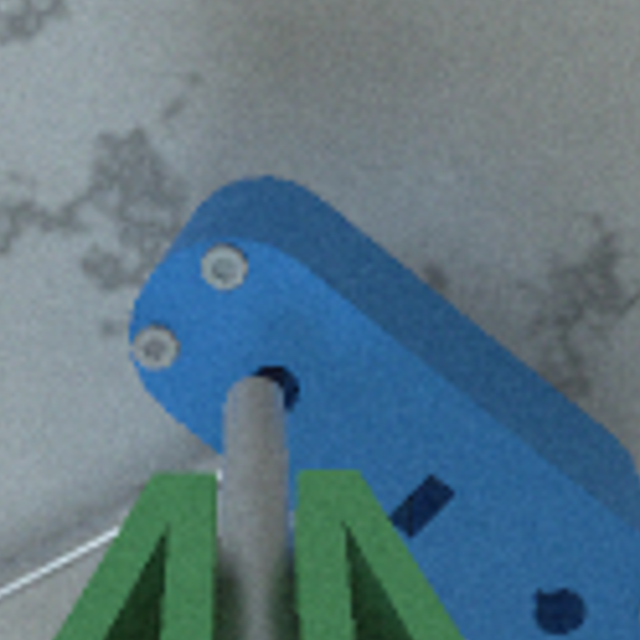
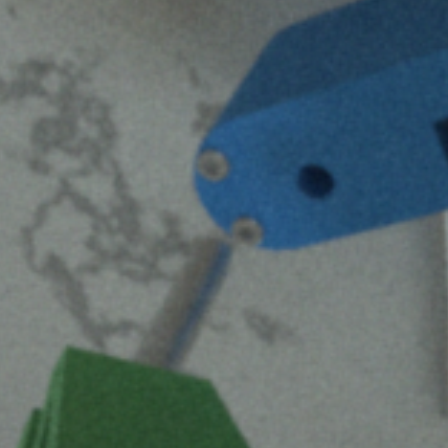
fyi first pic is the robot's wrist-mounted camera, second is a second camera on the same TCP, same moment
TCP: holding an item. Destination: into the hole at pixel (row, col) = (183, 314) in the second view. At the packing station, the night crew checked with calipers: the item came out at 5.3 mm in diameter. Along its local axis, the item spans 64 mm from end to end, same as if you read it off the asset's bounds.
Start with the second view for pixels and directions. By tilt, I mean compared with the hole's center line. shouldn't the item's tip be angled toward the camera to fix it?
yes

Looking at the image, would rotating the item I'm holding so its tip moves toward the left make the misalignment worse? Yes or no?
Yes
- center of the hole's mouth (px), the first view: [273, 390]
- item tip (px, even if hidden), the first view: [255, 400]
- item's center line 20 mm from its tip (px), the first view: [256, 495]
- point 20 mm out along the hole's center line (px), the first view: [253, 459]
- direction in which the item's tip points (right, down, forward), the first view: [0.03, -0.12, 0.99]
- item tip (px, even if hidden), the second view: [213, 253]
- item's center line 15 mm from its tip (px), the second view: [179, 322]
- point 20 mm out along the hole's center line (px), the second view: [278, 264]
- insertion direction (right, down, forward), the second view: [0.42, -0.40, 0.81]
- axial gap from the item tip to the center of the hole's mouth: 24.8 mm
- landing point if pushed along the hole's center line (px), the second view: [268, 153]
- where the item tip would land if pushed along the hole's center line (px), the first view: [279, 321]

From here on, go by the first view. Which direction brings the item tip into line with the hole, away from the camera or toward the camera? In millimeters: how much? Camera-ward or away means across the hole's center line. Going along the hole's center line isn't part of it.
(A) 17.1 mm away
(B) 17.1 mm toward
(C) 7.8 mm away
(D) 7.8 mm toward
C

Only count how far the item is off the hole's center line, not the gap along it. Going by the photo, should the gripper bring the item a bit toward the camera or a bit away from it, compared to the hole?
A bit away from the camera, 7.8 mm.

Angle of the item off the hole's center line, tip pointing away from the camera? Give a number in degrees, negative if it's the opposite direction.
0
